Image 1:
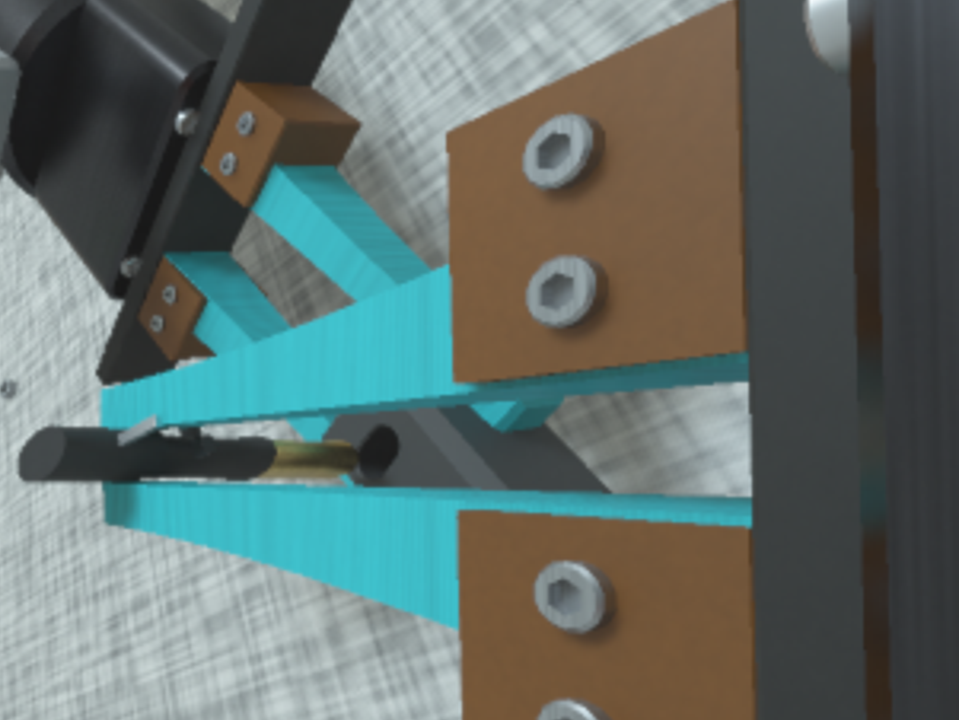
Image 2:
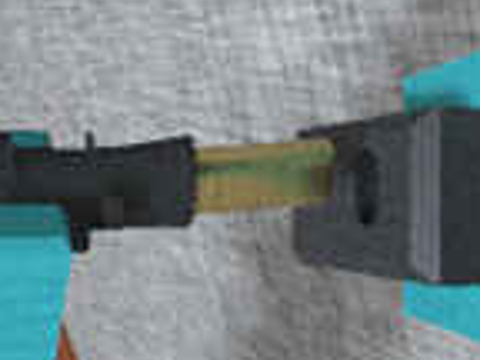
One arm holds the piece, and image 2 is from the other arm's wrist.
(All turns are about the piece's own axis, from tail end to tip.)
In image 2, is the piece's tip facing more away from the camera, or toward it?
away
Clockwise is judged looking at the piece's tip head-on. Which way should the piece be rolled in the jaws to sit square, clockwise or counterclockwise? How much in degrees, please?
15 deg counterclockwise
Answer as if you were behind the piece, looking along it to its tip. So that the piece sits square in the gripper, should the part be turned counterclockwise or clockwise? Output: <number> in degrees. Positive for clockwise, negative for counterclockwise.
15
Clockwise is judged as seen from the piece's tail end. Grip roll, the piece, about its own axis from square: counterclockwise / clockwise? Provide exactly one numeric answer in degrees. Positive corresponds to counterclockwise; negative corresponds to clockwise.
15
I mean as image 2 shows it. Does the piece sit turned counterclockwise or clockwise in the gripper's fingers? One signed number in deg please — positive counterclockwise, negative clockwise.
15
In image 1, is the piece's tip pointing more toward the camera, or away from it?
away
